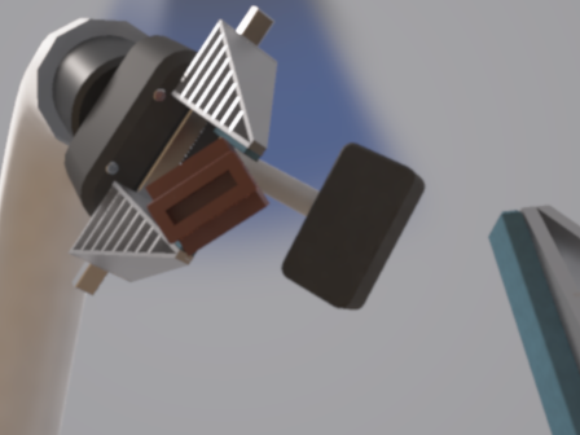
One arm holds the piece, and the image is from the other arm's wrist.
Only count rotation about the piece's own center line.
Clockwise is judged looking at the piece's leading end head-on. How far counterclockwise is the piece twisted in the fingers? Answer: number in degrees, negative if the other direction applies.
-23
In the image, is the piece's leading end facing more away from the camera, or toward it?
Toward
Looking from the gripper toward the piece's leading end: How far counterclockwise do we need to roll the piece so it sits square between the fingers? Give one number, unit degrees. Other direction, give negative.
-23
